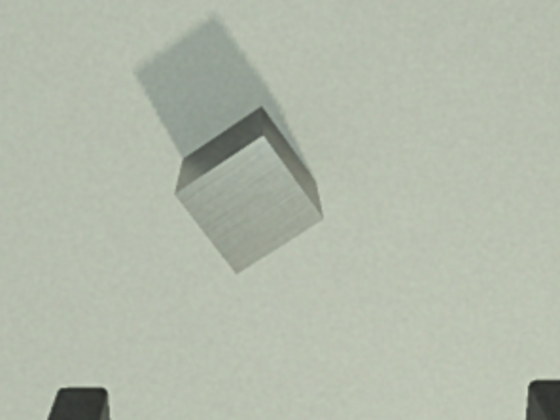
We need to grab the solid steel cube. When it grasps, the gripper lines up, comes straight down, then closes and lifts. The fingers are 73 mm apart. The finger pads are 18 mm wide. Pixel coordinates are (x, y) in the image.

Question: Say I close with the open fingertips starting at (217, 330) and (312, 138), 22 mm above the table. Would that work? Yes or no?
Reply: Yes
